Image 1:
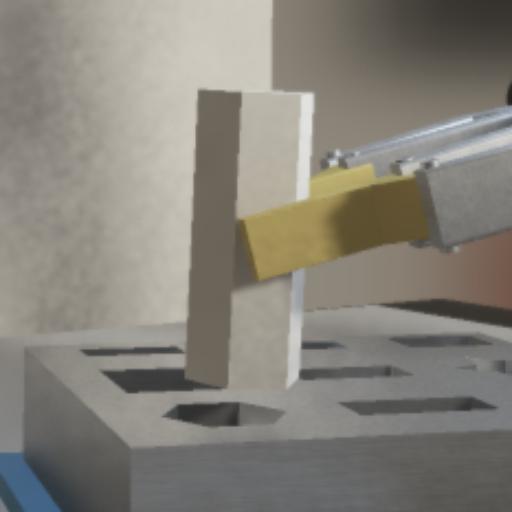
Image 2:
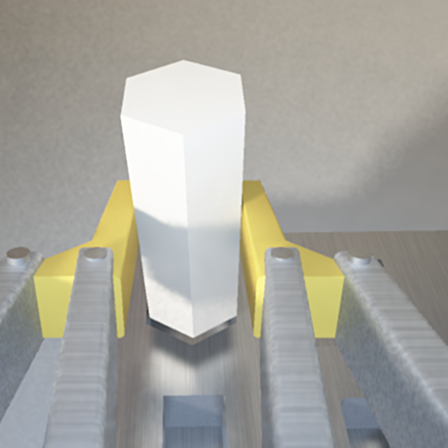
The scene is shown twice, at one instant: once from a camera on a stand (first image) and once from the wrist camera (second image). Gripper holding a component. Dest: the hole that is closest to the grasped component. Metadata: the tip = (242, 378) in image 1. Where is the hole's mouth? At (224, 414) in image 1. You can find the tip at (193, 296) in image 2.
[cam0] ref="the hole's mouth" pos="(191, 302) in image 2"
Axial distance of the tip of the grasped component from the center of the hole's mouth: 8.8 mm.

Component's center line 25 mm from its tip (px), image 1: (247, 279)
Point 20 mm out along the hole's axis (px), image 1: (225, 334)
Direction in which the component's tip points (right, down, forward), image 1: [-0.04, 1.00, 0.08]
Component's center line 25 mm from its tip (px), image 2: (190, 240)
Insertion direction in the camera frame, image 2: [0.00, 0.73, 0.68]
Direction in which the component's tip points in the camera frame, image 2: [0.03, 0.72, 0.70]
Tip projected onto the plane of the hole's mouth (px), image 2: (192, 313)
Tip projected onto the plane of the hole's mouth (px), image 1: (241, 412)
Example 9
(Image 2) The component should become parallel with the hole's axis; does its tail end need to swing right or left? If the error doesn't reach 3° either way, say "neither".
neither
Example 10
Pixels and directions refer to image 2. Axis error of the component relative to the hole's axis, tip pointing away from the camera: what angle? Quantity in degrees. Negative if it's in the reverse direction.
1
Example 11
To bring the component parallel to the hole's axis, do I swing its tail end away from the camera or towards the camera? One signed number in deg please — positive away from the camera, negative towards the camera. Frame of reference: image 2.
1
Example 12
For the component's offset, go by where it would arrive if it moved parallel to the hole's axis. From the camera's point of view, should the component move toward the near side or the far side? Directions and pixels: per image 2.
Toward the far side.
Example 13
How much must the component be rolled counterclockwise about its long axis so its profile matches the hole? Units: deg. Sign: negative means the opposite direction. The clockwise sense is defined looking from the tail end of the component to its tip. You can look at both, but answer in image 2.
1
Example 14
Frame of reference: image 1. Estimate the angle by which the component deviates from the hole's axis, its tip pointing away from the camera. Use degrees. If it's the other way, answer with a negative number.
2
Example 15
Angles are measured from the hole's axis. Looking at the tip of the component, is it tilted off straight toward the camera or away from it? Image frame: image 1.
Away
